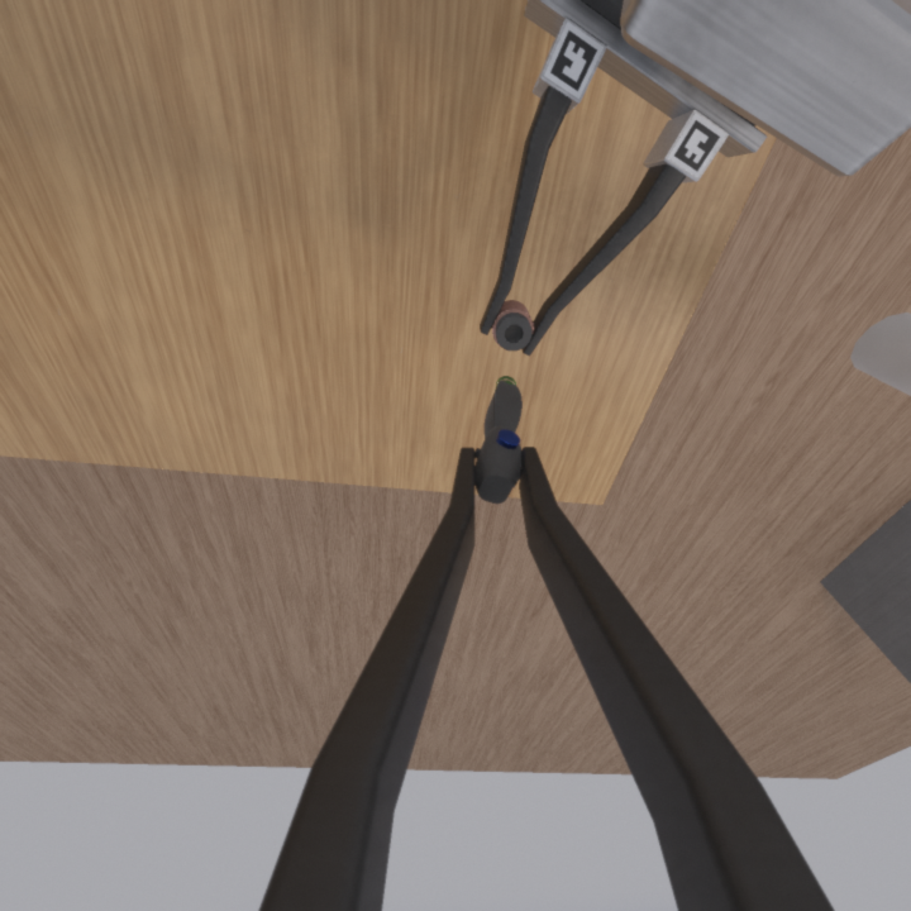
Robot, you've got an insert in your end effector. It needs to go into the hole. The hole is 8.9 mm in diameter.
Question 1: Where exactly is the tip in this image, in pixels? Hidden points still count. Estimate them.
[506, 384]
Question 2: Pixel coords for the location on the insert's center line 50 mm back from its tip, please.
[498, 462]
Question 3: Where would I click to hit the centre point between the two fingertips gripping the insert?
[497, 469]
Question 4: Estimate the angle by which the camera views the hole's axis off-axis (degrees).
19°
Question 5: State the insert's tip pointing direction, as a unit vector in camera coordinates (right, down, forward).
[0.15, -0.60, 0.79]
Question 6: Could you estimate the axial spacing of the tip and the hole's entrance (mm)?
46.5 mm
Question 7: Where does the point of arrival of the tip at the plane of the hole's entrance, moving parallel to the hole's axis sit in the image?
[499, 344]
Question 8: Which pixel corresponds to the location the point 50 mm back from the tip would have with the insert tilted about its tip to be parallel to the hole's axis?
[517, 457]
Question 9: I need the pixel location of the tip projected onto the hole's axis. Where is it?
[524, 372]
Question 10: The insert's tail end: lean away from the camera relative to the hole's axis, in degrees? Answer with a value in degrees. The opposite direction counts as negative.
1
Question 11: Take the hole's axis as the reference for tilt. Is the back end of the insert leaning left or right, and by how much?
Left, 7°
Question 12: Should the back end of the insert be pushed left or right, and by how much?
Right, 7°
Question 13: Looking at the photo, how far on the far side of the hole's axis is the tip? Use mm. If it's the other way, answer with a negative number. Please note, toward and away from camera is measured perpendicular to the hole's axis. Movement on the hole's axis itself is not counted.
3.3
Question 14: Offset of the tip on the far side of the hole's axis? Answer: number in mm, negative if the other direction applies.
3.3
